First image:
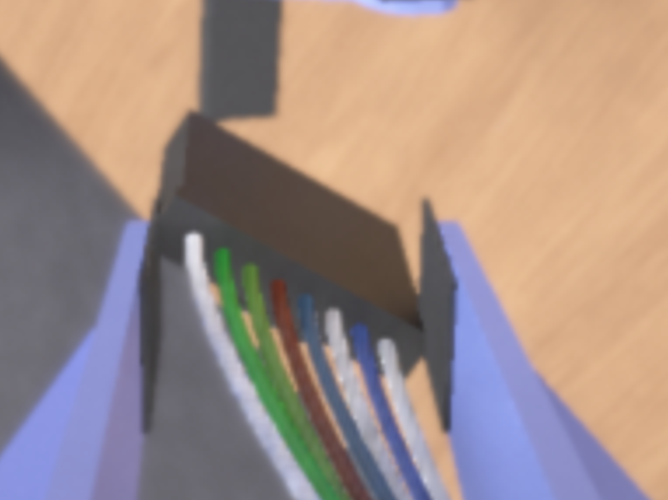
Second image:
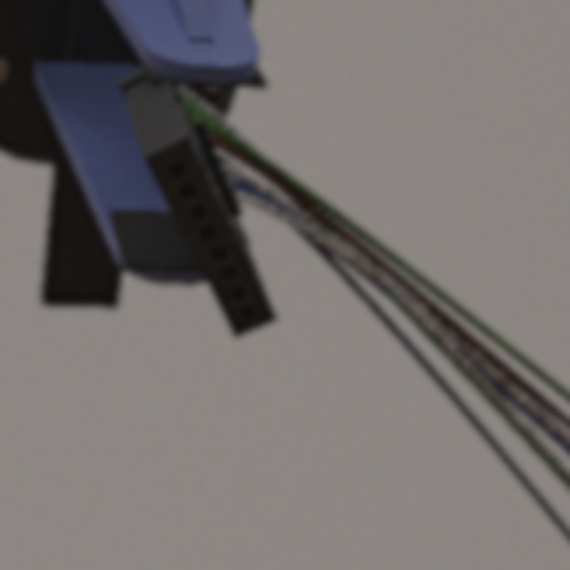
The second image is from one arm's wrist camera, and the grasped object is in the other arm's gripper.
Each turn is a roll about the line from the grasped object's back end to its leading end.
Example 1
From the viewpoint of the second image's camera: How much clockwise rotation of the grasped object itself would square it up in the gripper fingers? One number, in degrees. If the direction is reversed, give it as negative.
32
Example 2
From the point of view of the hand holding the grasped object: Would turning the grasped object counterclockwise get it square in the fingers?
yes
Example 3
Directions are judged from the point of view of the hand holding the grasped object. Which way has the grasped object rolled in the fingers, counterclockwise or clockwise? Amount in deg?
clockwise, 32 degrees
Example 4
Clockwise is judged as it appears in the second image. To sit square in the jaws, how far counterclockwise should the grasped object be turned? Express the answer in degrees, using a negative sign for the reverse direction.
-32
